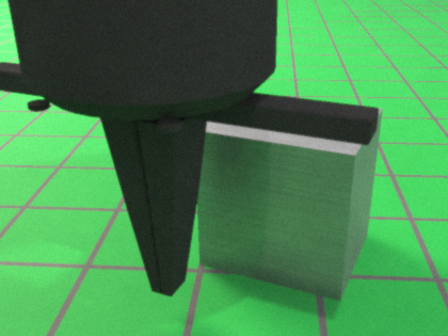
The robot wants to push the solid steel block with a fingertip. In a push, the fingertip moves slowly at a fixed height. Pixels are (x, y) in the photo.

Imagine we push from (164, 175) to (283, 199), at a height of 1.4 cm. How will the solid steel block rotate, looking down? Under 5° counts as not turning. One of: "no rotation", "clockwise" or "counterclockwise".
clockwise
